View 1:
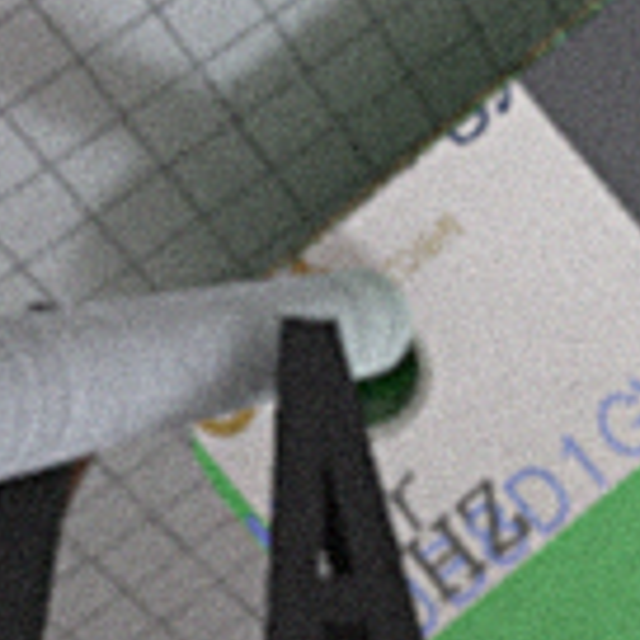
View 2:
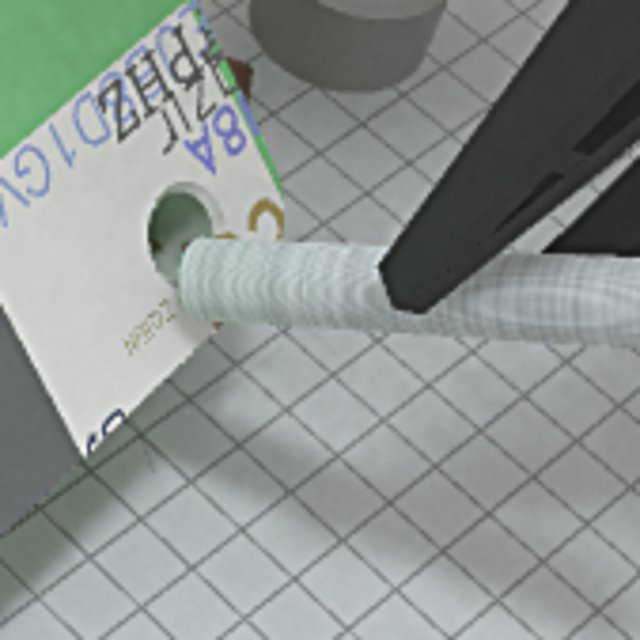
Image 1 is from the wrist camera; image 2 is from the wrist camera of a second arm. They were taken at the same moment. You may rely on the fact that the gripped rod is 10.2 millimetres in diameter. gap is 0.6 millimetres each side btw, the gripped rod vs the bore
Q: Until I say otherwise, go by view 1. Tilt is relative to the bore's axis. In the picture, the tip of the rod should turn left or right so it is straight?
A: left
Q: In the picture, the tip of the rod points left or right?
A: right
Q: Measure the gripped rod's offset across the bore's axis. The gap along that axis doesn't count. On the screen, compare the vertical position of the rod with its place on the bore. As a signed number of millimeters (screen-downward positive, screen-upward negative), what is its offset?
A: -5.3 mm
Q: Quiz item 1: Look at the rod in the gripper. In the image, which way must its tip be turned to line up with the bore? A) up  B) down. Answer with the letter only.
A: A
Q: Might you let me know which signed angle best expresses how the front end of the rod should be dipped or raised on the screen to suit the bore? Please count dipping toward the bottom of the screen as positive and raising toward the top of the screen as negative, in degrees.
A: -3°
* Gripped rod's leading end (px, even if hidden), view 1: (366, 320)
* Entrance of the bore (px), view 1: (362, 372)
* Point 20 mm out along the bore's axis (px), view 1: (347, 410)
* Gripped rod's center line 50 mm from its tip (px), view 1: (99, 375)
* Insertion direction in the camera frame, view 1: [0.04, 0.03, 1.00]
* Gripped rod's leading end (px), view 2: (190, 278)
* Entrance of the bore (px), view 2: (187, 236)
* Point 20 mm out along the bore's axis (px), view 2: (306, 229)
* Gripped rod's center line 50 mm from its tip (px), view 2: (588, 300)
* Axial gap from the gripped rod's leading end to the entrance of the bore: 0.0015 m
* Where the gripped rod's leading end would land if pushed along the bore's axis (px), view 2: (182, 278)
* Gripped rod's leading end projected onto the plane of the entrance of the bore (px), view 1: (367, 318)
